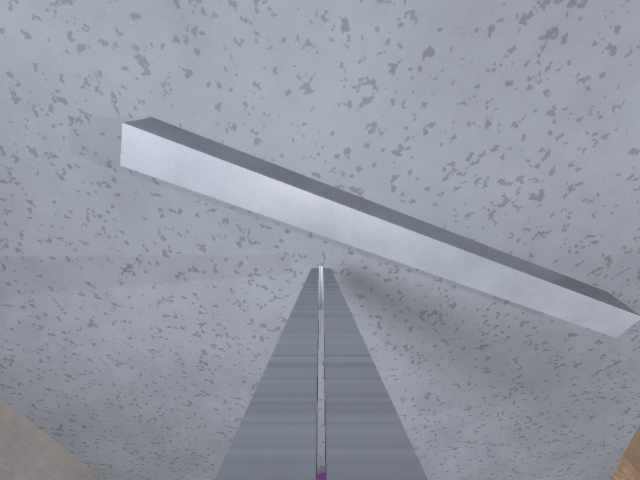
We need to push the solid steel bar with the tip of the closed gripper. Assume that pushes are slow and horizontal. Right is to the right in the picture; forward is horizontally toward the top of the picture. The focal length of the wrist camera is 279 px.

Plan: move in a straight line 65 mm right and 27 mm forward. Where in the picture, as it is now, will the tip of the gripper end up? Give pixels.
[456, 230]

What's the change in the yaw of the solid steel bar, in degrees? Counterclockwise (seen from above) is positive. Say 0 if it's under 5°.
0

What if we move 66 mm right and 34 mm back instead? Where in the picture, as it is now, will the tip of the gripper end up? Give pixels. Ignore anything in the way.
[434, 324]
